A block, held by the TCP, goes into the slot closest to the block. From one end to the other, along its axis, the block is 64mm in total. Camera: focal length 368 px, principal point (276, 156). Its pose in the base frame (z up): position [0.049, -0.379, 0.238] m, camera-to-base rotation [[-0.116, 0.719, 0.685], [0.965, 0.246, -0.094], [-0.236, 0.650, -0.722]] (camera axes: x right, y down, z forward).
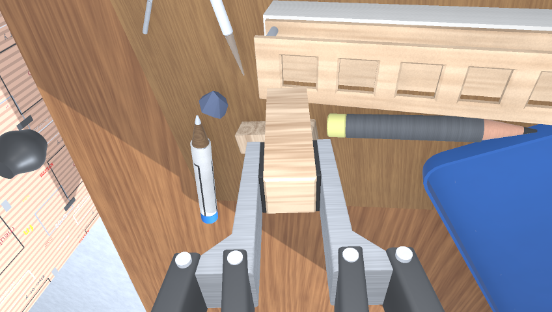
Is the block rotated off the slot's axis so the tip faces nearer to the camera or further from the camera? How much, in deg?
further, 4°
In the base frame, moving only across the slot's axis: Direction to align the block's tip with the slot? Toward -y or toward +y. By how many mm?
-y, 0.1 mm
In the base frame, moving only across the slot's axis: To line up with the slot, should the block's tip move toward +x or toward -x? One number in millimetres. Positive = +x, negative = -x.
-0.2
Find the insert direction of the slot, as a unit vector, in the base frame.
[0.00, 0.00, -1.00]
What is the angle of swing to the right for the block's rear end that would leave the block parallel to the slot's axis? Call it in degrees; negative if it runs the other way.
-13
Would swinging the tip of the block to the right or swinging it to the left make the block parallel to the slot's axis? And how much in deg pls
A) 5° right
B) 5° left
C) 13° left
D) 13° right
D
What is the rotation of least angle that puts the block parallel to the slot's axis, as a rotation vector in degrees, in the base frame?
[13, 2, 0]
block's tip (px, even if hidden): (287, 103)
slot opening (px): (298, 73)
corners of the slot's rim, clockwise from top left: (280, 56), (316, 58), (315, 90), (282, 87)
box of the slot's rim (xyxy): [280, 56, 316, 90]
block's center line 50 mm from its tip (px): (289, 171)
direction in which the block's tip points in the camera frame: [0.00, -0.66, 0.75]
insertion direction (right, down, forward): [0.24, -0.65, 0.72]
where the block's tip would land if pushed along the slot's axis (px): (298, 73)
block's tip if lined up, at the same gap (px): (287, 103)
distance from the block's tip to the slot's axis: 0.2 mm
